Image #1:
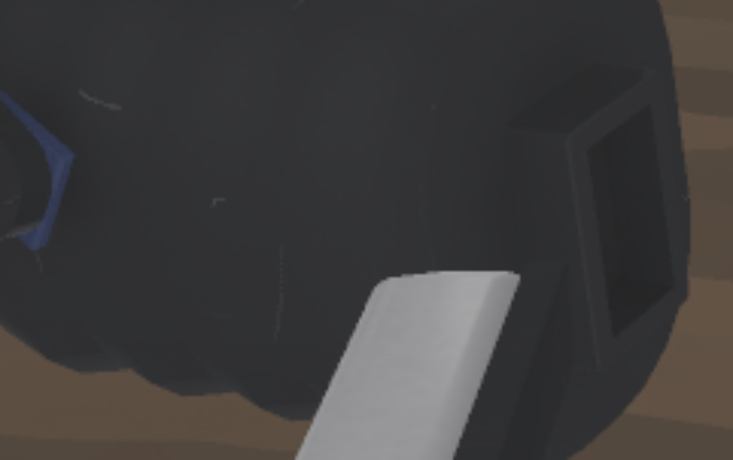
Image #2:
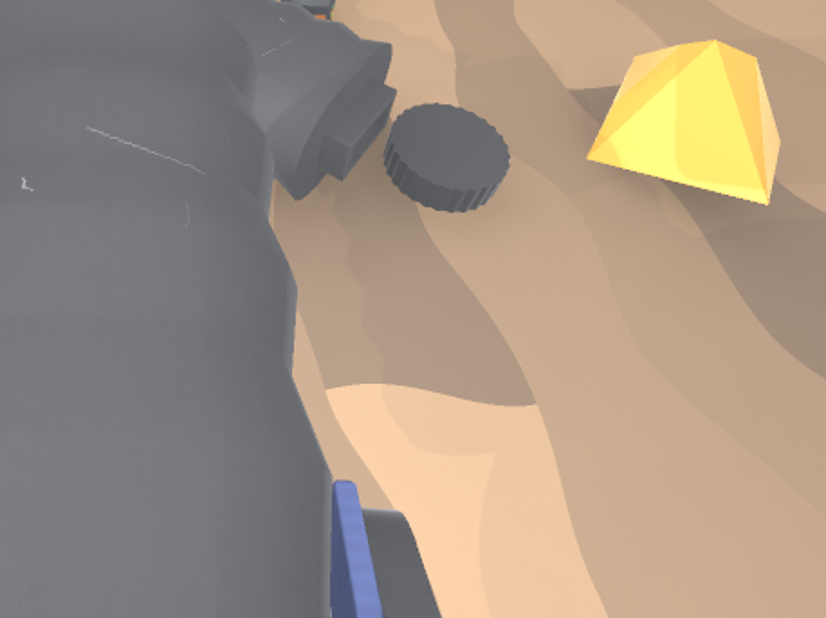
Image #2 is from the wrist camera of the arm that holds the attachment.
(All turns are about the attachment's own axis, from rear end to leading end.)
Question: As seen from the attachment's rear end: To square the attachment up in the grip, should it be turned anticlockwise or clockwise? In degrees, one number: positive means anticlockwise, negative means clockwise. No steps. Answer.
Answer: 13

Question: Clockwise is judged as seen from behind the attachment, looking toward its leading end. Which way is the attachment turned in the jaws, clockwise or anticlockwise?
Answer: clockwise

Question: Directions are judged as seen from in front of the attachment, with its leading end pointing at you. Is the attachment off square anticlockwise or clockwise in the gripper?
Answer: anticlockwise

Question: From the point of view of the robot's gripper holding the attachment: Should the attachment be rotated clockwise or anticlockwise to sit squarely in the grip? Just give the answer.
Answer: anticlockwise

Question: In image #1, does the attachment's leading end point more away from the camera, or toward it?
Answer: toward
